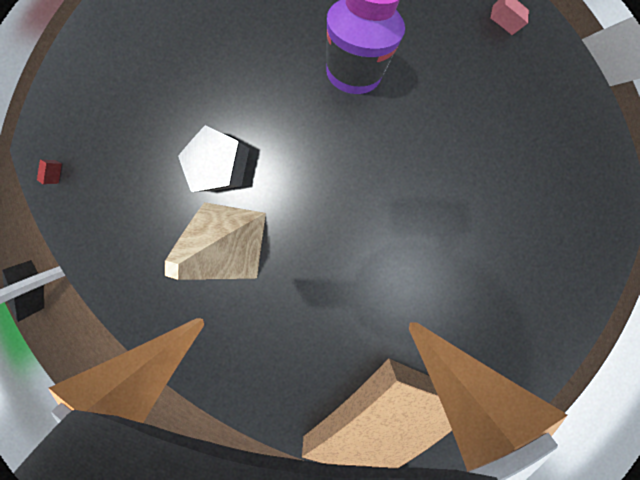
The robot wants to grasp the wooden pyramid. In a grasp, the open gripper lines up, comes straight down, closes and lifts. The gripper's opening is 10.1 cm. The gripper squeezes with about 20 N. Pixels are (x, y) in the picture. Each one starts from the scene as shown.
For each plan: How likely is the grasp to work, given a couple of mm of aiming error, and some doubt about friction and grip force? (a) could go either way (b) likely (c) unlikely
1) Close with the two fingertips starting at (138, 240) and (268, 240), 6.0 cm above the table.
a
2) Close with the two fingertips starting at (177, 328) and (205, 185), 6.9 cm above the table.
b
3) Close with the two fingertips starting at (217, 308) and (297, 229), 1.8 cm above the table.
c
